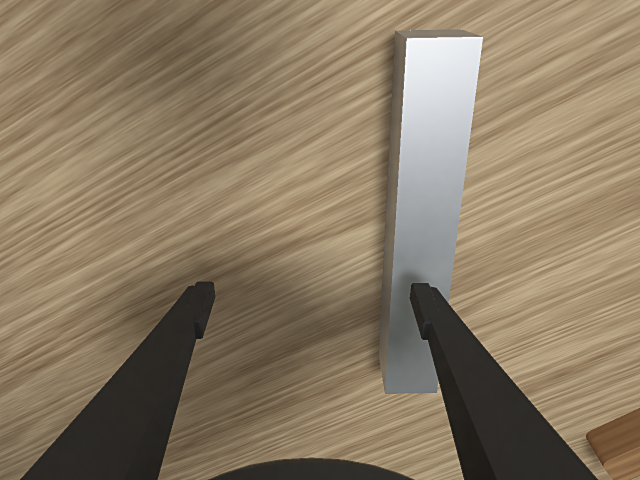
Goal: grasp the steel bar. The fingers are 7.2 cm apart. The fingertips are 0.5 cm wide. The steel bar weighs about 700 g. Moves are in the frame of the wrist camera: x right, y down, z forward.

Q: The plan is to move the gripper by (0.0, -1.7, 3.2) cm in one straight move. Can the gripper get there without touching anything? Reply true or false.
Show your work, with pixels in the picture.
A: Path of the gripper's tip: (312, 290) to (313, 243)
Height above the table: 3.8 cm to 0.2 cm
After 1.3 cm, a finger hits the steel bar at (406, 279).
Answer: false
